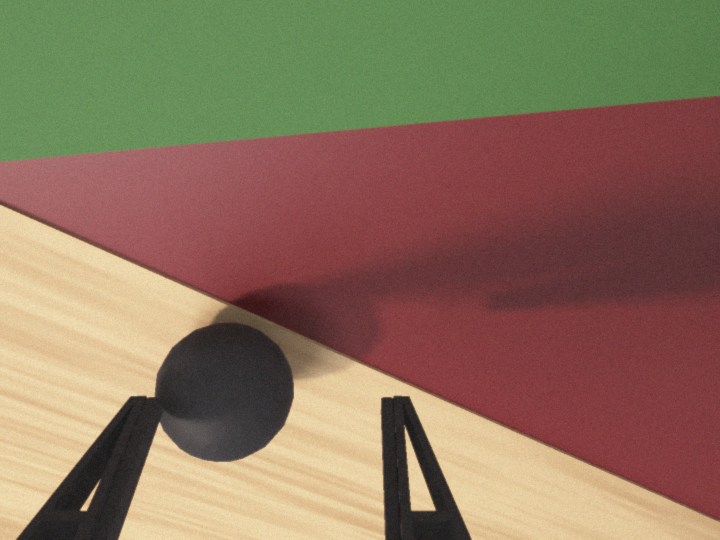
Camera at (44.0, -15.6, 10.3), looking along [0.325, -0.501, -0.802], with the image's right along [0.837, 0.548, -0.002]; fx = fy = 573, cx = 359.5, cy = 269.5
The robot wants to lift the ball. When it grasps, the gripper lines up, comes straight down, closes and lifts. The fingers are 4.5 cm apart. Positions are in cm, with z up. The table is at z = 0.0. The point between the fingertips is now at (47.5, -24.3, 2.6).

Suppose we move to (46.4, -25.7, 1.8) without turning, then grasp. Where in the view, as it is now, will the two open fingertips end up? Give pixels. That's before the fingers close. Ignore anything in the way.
(100, 391) and (303, 391)

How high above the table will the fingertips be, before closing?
1.8 cm

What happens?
It's held firmly, and lifts cleanly.

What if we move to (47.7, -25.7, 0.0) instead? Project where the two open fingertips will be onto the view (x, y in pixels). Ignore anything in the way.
(175, 358) and (353, 358)
